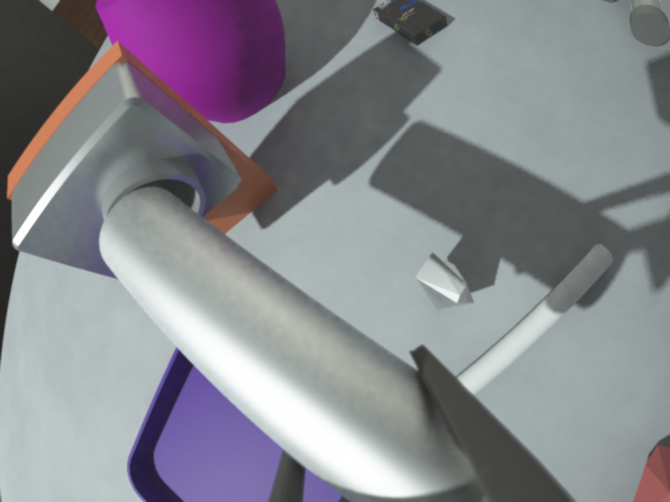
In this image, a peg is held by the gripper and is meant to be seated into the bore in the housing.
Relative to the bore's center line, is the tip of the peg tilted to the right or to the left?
left
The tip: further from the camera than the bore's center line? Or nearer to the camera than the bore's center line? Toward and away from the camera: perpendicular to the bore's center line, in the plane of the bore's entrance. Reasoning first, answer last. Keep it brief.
Tip at (139, 229), bore at (156, 215)
Gap along the axis ≈ 8.9 mm
Pushed straight in, it lands at (133, 209)
Its miss has a component of 13.2 px nearer to the camera
Scale that way ≈ 1.94 px/mm
Offset = 13.2 / 1.94 = 6.8 mm
Answer: nearer
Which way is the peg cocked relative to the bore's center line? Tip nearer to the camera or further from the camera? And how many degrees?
further, 12°
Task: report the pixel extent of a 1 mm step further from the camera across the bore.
1.9
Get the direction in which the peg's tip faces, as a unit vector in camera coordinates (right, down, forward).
[-0.77, -0.49, 0.40]
